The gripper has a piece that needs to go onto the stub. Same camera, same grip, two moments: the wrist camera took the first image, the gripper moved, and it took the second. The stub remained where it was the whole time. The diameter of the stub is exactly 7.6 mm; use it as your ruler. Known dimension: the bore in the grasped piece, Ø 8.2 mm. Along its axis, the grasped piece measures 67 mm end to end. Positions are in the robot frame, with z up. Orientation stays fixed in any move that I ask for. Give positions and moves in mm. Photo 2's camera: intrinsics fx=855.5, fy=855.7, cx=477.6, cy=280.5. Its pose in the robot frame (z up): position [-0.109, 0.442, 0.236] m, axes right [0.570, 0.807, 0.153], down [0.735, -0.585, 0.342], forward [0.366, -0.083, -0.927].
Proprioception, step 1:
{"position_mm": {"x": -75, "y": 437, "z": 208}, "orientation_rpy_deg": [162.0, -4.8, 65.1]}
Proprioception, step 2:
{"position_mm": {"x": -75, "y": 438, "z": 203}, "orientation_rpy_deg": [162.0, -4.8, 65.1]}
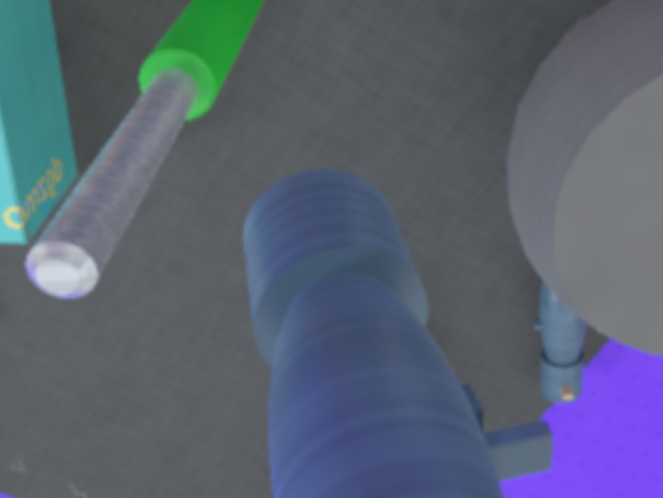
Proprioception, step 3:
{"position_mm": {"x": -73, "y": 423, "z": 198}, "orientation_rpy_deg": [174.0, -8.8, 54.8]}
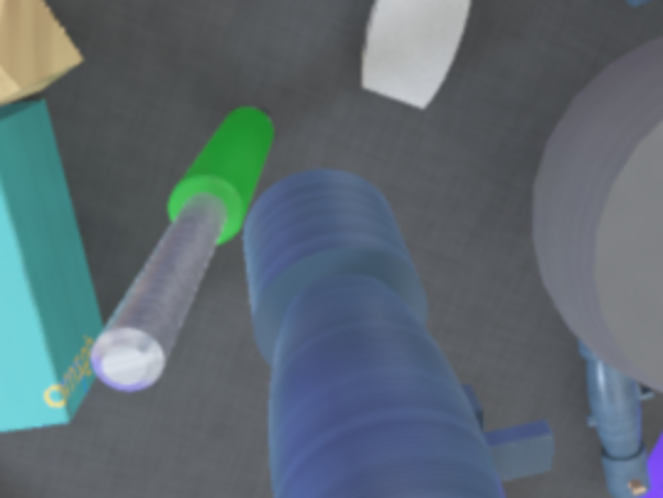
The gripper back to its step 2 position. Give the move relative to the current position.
{"x": -2, "y": 15, "z": 5}
